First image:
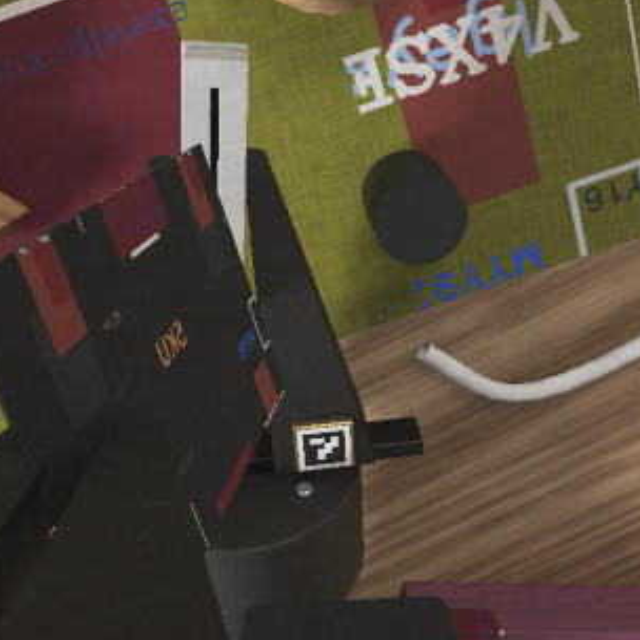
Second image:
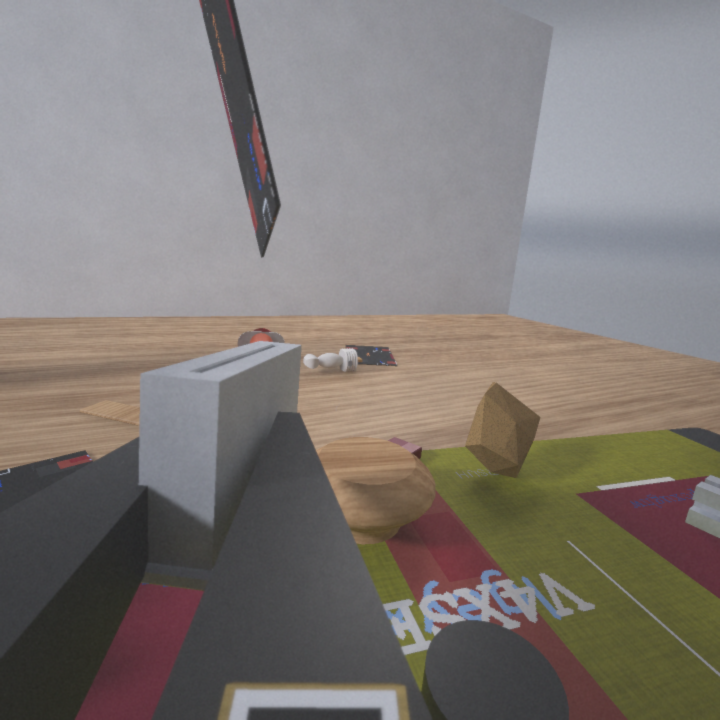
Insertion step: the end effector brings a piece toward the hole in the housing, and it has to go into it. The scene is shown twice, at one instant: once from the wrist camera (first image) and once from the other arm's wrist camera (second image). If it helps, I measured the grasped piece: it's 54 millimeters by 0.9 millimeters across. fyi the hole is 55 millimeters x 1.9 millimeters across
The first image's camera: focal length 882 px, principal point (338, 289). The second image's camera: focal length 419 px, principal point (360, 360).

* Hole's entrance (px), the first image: (213, 209)
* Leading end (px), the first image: (243, 270)
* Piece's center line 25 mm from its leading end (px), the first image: (206, 314)
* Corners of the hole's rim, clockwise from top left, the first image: (211, 90), (219, 91), (216, 318), (208, 318)
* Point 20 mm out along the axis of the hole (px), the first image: (214, 232)
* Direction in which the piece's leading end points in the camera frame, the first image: [0.16, -0.33, 0.93]
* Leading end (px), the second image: (268, 239)
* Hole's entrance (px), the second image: (246, 354)
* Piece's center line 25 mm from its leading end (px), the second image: (241, 124)
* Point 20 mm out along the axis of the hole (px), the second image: (250, 274)
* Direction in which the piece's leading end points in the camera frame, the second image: [0.21, 0.97, 0.14]
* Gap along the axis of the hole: 28 mm
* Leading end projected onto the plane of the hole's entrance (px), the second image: (261, 359)
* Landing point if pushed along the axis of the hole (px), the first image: (238, 234)
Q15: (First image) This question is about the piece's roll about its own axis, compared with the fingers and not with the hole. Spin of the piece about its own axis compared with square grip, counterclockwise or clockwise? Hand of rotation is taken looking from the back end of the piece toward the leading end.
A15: Counterclockwise
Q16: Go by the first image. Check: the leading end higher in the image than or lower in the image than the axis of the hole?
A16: Lower
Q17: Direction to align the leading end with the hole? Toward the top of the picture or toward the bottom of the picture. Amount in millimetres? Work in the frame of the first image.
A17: 6 mm up
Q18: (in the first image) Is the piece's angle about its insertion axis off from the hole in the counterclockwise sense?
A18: Yes.
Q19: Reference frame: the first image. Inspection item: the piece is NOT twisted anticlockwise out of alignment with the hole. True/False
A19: False
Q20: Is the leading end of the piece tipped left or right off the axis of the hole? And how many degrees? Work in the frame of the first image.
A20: 16.9° right
